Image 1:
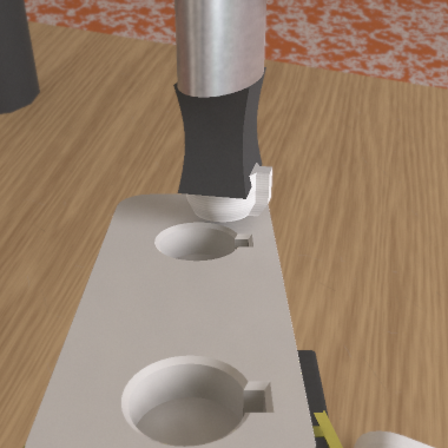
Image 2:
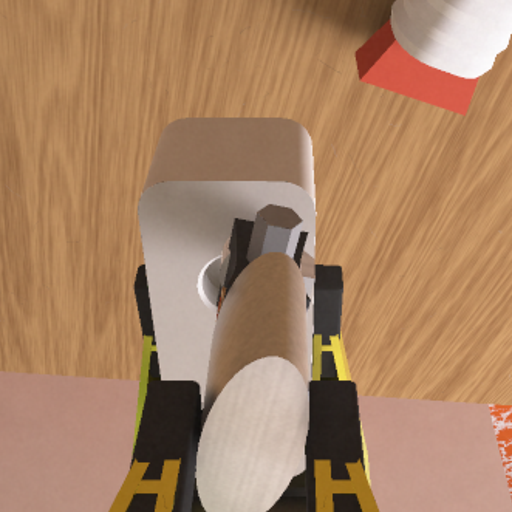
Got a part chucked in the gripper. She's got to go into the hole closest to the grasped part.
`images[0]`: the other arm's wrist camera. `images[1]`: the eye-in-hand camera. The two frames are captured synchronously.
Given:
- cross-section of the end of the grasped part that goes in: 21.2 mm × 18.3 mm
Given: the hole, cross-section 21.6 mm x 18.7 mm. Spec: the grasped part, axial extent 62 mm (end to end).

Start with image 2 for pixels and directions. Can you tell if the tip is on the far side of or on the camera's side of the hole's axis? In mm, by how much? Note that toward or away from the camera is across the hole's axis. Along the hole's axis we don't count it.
13.4 mm to the camera's side
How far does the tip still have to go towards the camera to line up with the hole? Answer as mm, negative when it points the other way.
-13.4
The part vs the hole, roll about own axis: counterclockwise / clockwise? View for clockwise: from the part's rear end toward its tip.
Clockwise
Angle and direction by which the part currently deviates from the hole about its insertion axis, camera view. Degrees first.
13° clockwise
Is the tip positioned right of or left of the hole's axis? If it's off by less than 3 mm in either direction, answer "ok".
Right
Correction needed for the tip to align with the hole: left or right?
Left
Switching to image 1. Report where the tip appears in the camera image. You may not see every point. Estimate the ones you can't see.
[222, 210]
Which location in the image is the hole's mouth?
[197, 240]
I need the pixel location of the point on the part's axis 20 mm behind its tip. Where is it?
[222, 133]
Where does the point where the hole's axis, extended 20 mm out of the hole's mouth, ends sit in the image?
[196, 159]
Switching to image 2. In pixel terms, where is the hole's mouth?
[239, 287]
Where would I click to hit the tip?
[261, 248]
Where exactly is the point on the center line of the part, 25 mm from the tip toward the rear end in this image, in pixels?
[258, 314]
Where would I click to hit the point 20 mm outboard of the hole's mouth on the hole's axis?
[234, 338]
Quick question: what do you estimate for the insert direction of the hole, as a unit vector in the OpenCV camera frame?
[0.00, -0.60, 0.80]
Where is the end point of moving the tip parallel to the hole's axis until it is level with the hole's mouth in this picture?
[262, 243]
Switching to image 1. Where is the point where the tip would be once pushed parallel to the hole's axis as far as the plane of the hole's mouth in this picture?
[222, 218]
